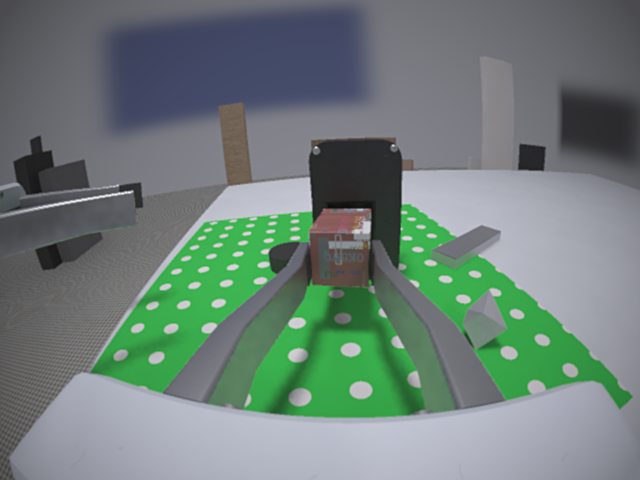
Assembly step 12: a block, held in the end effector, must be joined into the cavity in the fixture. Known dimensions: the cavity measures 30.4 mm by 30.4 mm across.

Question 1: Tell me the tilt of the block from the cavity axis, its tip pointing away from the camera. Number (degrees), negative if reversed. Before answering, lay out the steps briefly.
If it were straight, the block would be seen about 21° from end-on
It's seen about 18° from end-on
Its tail end leans 21 - 18 = 3° towards the camera, so its tip points away from the camera
=> +3

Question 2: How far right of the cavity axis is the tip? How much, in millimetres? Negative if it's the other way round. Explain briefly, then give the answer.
Tip at (347, 230), cavity at (350, 225)
Gap along the axis ≈ 8.2 mm
Pushed straight in, it lands at (347, 226)
Its miss has a component of 2.8 px left
Scale that way ≈ 1.47 px/mm
Offset = 2.8 / 1.47 = 1.9 mm
=> -1.9

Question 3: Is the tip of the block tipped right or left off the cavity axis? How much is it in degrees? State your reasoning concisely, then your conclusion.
Tip at (347, 230)
30 mm back along its center line: (343, 247)
If it were straight, that would be at (348, 249)
The difference has a component of 4.9 px left
At about 1.8 px/mm, that's 4.9 / 1.8 = 2.7 mm
Its tail end leans asin(2.7 / 30) = 5° that way, so its tip points right
=> Right, 5°

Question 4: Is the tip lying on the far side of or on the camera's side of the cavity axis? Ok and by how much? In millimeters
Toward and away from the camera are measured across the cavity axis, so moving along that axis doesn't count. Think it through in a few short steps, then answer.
Tip at (347, 230), cavity at (350, 225)
Gap along the axis ≈ 8.2 mm
Pushed straight in, it lands at (347, 226)
Its miss has a component of 0.8 px away from the camera
Scale that way ≈ 1.38 px/mm
Offset = 0.8 / 1.38 = 0.6 mm
=> Far side, 0.6 mm
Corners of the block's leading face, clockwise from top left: (325, 209), (369, 209), (369, 251), (327, 250)
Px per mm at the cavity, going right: 1.5
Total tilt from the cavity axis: 6°
